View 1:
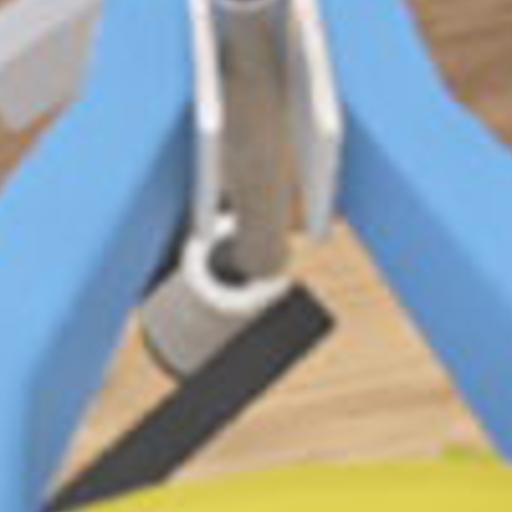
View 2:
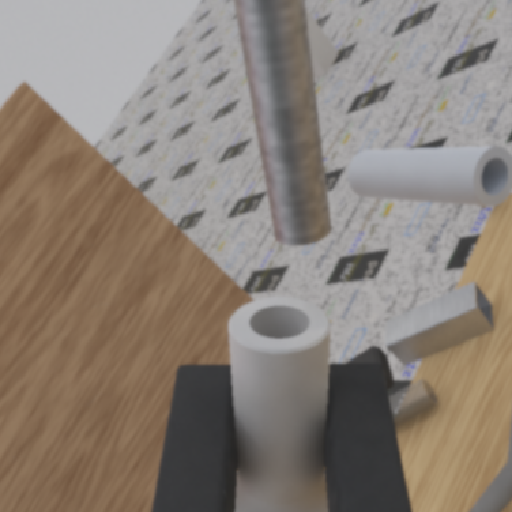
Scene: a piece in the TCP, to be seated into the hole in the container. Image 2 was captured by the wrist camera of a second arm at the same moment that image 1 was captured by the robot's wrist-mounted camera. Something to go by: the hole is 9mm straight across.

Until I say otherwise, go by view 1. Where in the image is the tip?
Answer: (263, 255)

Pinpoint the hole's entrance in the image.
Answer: (233, 261)

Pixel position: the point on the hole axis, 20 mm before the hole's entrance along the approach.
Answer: (244, 236)

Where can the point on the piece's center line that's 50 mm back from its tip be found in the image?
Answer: (255, 136)

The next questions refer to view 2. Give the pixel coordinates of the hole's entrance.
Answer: (279, 321)

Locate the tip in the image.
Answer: (302, 231)

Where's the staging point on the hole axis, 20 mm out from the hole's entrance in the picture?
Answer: (278, 189)

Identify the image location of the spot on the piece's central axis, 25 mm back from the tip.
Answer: (273, 31)

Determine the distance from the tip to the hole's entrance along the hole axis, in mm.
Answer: 13.4 mm

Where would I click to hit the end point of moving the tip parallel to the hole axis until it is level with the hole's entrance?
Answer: (301, 316)

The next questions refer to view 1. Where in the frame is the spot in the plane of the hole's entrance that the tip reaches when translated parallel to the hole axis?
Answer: (255, 271)

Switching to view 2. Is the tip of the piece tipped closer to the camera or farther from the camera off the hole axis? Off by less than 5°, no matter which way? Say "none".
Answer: none

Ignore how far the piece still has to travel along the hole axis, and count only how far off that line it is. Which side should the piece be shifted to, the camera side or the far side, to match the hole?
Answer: The camera side, 1.5 mm.

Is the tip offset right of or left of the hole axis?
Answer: Right

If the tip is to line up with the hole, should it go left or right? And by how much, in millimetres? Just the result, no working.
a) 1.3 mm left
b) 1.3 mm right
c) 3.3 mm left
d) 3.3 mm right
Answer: c

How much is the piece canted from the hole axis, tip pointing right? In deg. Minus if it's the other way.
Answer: 8

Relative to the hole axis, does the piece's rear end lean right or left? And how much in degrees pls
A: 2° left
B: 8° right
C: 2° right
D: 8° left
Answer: D

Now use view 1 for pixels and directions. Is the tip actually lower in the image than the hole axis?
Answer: Yes

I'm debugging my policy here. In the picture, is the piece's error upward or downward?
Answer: Downward
